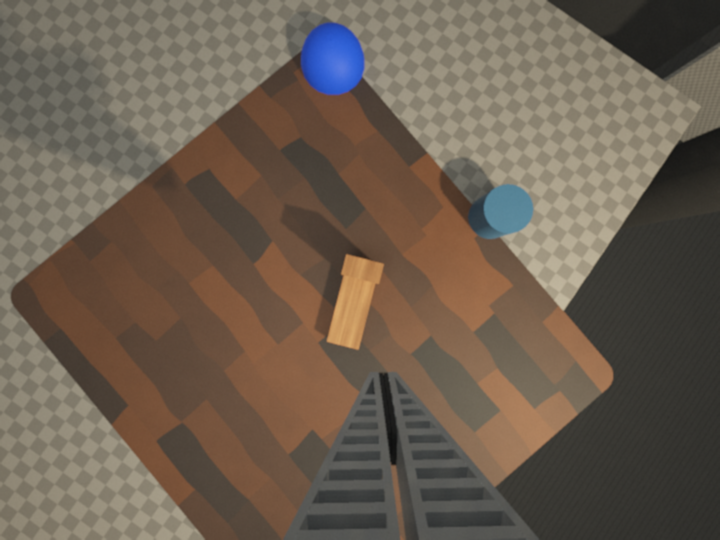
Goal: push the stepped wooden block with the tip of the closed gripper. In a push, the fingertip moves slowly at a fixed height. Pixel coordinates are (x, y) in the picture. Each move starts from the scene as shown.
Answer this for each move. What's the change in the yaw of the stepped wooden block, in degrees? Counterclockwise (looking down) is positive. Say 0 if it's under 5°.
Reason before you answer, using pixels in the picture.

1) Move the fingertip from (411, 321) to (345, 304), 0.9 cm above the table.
Center of mass: (356, 290)
Looking along the push, its line passes 1.4 cm left of the center of mass.
Pushing on the left turns it clockwise.
Answer: -42

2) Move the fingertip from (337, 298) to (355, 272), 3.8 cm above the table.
Center of mass: (356, 290)
Looking along the push, its line passes 0.9 cm left of the center of mass.
Pushing on the left turns it clockwise.
Answer: -12

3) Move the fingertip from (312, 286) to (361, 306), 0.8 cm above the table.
Center of mass: (356, 290)
Looking along the push, its line passes 1.1 cm right of the center of mass.
Pushing on the right turns it counterclockwise.
Answer: 47

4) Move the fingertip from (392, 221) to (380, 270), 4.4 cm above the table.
Center of mass: (356, 290)
Looking along the push, its line passes 1.3 cm left of the center of mass.
Pushing on the left turns it clockwise.
Answer: -9

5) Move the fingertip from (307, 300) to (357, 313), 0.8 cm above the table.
Center of mass: (356, 290)
Looking along the push, its line passes 1.9 cm right of the center of mass.
Pushing on the right turns it counterclockwise.
Answer: 42

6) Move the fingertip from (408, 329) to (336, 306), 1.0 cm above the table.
Center of mass: (356, 290)
Looking along the push, its line passes 1.8 cm left of the center of mass.
Pushing on the left turns it clockwise.
Answer: -49
